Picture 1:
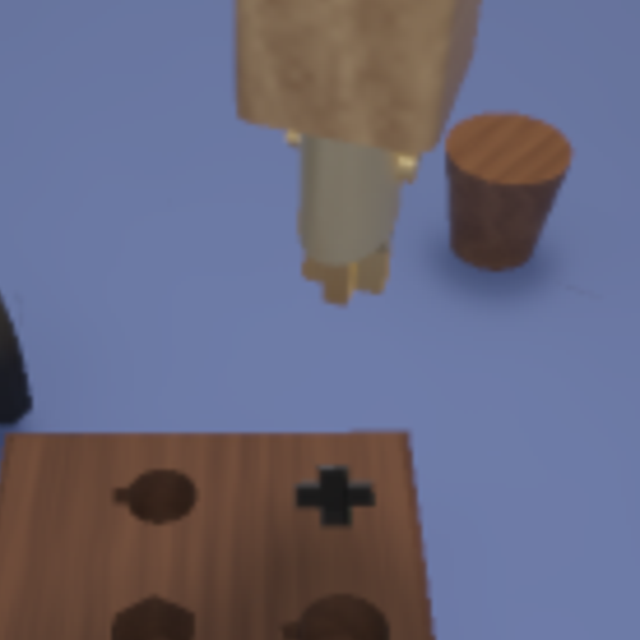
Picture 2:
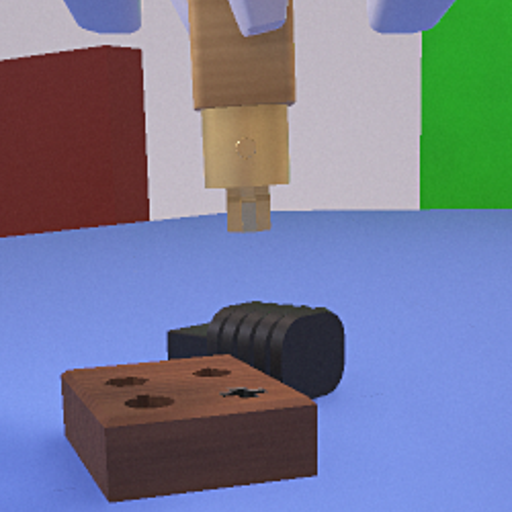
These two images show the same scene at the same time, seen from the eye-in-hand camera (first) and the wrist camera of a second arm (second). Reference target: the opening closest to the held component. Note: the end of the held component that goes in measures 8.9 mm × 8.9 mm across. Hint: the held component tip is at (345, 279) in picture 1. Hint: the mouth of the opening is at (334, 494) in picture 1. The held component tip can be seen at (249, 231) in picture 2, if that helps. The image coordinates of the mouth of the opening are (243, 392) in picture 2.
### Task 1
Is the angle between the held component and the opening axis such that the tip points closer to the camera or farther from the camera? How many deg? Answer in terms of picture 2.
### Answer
0 degrees

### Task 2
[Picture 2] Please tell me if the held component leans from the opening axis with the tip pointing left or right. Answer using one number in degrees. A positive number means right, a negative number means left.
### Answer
1

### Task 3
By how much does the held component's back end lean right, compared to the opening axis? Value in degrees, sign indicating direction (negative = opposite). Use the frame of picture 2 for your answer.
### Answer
-1

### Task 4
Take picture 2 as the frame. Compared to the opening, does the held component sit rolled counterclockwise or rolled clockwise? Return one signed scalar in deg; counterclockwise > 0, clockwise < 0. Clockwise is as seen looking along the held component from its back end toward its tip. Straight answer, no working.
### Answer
-19
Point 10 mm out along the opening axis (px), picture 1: (338, 442)
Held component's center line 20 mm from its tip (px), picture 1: (355, 123)
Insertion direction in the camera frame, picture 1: [0.00, 0.69, 0.73]
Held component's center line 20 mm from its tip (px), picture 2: (245, 131)
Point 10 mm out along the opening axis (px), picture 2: (242, 346)
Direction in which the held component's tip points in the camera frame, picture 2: [0.06, 0.97, 0.22]
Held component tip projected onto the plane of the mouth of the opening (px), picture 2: (253, 391)
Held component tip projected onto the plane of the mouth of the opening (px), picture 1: (332, 480)

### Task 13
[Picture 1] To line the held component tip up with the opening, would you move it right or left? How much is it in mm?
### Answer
0.4 mm right

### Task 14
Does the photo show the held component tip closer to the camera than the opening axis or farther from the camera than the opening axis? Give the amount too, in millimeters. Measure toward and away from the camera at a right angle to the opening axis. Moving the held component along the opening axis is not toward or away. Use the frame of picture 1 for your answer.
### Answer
2.3 mm farther

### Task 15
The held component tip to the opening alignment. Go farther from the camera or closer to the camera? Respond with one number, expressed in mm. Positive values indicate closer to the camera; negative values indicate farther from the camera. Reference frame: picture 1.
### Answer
2.3
